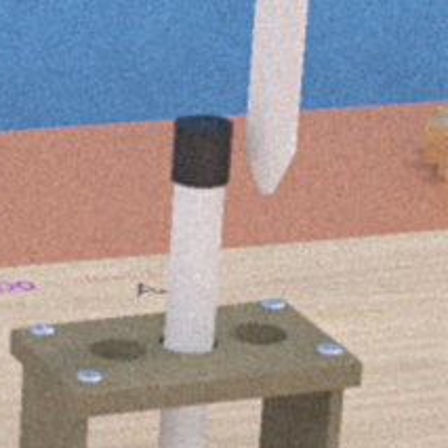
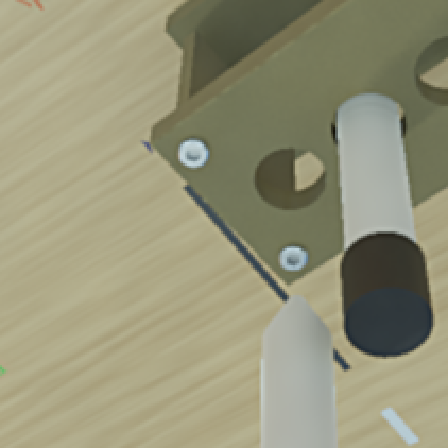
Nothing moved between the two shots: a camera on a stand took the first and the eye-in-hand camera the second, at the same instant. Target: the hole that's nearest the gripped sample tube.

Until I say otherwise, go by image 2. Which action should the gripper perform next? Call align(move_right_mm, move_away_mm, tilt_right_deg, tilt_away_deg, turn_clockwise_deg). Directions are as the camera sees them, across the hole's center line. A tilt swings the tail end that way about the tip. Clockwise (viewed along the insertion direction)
align(-0.7, 0.0, 0, 0, 0)
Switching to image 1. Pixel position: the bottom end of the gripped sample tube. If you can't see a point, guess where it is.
[266, 192]
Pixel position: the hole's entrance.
[258, 333]
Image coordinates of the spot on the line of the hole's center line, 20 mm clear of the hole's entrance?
[265, 253]
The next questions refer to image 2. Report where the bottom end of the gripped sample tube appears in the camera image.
[296, 301]
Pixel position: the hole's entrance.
[290, 179]
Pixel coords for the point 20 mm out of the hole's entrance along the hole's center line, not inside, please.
[291, 246]
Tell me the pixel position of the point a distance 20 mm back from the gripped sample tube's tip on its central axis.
[298, 387]
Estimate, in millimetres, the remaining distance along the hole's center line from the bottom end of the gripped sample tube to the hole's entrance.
34.8 mm
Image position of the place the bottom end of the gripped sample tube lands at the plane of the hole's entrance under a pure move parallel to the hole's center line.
[294, 179]
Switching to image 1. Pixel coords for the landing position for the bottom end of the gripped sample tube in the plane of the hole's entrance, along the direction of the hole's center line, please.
[255, 333]
